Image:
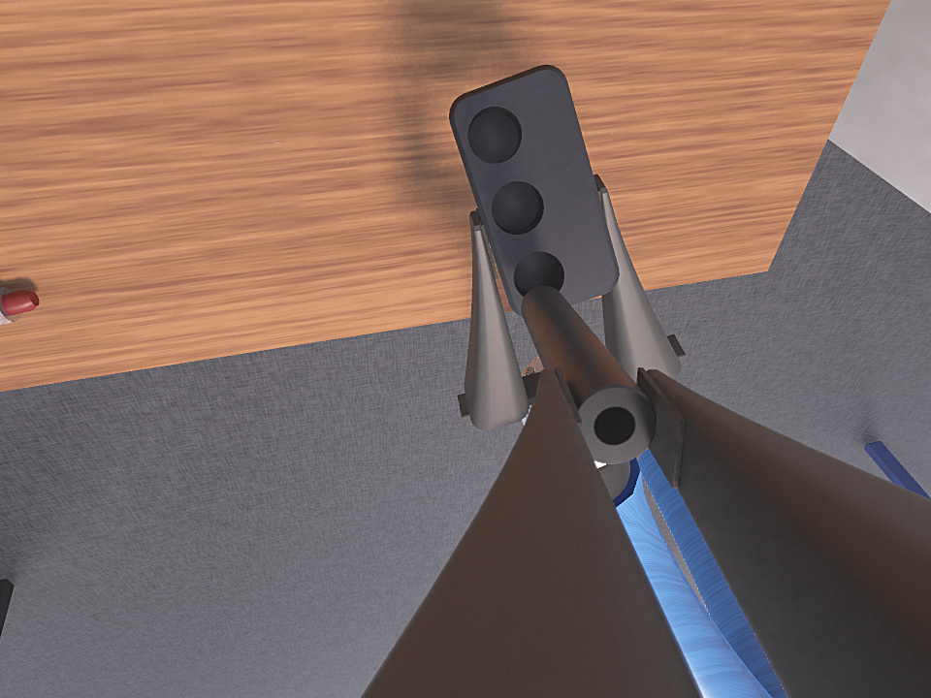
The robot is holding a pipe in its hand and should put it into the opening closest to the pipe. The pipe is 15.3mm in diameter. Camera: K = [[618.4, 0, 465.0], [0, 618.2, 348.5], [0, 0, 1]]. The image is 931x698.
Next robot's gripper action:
Move the pipe 7.9 mm toward the top of the picture. Then guide it straight in.
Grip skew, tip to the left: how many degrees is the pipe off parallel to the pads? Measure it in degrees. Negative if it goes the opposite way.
1
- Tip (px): [543, 307]
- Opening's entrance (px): [539, 276]
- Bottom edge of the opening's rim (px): [538, 301]
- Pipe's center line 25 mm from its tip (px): [553, 324]
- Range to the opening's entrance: 22.7 cm
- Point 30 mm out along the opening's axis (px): [548, 292]
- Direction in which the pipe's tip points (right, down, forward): [0.00, -0.26, 0.96]
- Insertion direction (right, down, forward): [0.01, -0.28, 0.96]
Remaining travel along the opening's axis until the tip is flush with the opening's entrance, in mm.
Unclear from nearly end-on: roughly 8 to 31 mm. A side view would settle it.
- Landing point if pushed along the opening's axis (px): [538, 298]
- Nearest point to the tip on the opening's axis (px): [544, 284]
